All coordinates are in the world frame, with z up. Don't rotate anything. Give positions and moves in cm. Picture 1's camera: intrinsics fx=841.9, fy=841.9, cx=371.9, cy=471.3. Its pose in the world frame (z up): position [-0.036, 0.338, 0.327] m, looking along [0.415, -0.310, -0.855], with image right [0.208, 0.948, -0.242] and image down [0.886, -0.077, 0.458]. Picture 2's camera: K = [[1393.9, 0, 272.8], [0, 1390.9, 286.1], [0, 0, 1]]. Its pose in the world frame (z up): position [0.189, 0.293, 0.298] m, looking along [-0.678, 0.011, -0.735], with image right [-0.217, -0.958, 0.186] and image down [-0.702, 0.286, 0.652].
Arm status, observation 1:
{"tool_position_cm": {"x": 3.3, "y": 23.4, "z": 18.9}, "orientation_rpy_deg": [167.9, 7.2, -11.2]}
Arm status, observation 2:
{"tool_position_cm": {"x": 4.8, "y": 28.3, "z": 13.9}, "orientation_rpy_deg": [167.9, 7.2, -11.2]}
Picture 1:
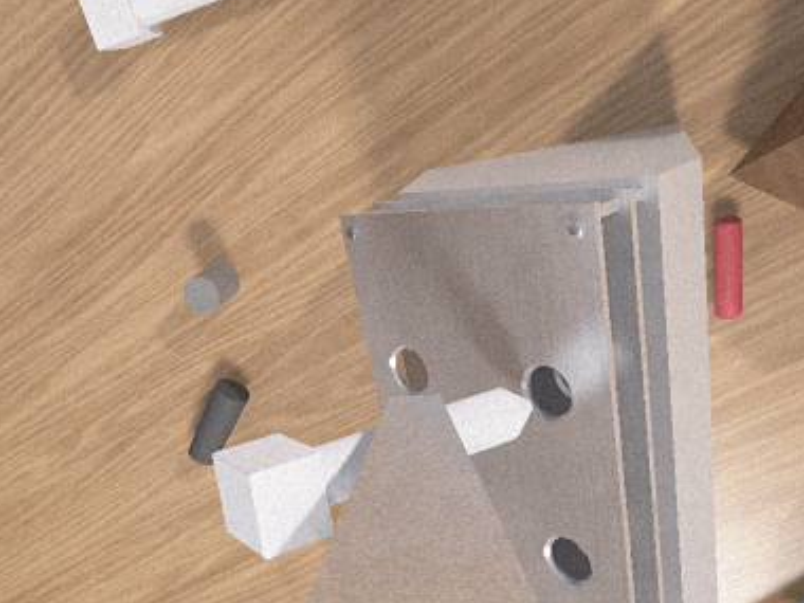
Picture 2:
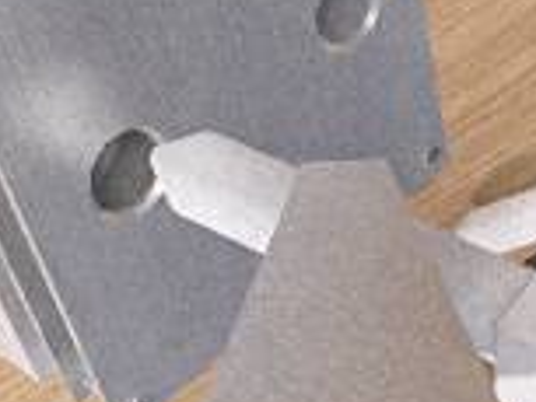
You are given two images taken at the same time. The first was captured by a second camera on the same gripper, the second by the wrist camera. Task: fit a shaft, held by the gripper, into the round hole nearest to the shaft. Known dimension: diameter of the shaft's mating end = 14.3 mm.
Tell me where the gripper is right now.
{"x": 4.8, "y": 28.3, "z": 13.9}
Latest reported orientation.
[167.9, 7.2, -11.2]
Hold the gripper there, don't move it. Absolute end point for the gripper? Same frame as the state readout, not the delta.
{"x": 4.8, "y": 28.3, "z": 13.9}
